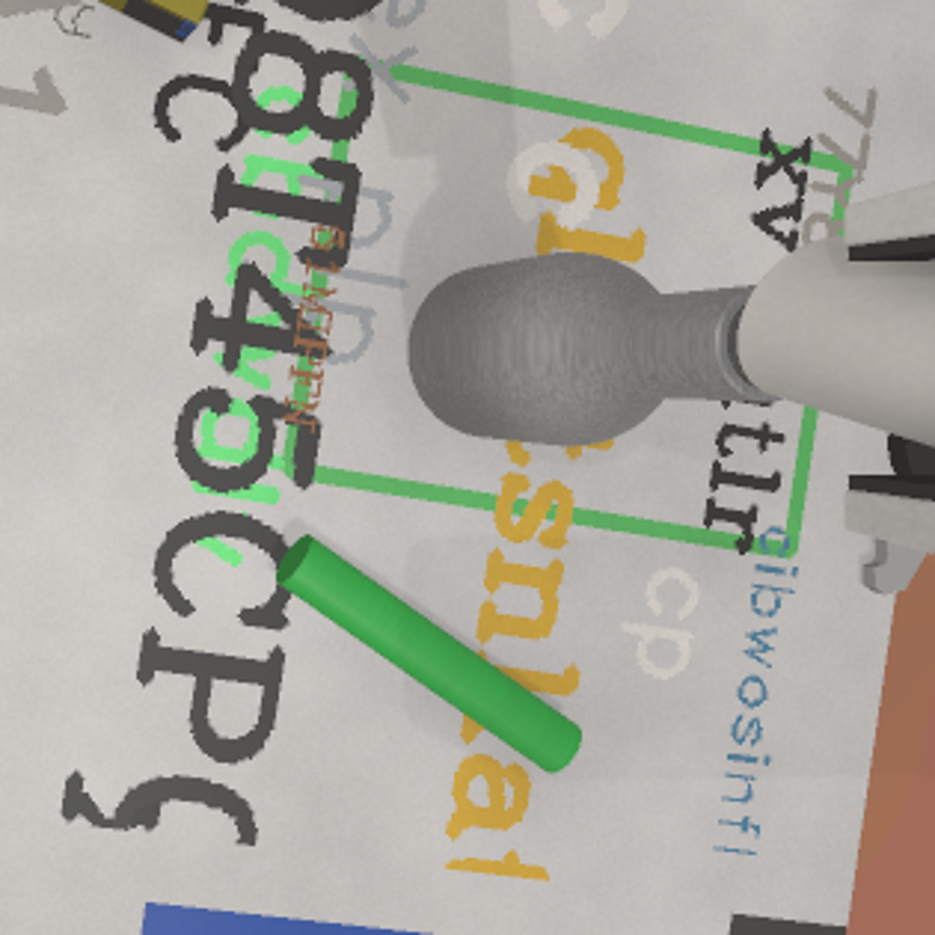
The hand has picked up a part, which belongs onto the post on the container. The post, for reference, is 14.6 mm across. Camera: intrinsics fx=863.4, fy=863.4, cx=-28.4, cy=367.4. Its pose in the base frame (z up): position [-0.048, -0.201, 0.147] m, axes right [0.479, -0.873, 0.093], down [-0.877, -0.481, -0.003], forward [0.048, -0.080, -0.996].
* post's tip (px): [771, 342]
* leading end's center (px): [813, 318]
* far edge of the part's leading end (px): [888, 315]
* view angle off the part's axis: 51°
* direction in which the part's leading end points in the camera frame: [-0.10, -0.28, 0.95]
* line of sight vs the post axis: 48°

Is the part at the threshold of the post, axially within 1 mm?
no
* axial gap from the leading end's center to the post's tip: 6.8 mm
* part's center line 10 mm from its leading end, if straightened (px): [916, 313]
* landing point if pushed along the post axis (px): [754, 322]

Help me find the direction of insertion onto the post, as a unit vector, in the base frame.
[0.00, 0.00, -1.00]

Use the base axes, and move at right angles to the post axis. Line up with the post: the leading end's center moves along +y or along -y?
-y

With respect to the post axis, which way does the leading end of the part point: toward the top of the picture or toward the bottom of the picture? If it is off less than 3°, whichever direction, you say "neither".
up

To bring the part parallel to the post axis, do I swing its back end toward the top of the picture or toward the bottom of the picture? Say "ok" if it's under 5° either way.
up

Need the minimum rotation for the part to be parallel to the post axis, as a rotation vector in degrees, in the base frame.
[-8, 14, 0]

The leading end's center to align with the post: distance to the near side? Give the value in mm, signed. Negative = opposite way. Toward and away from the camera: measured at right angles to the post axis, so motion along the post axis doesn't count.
-2.1

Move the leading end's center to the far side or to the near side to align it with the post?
far side
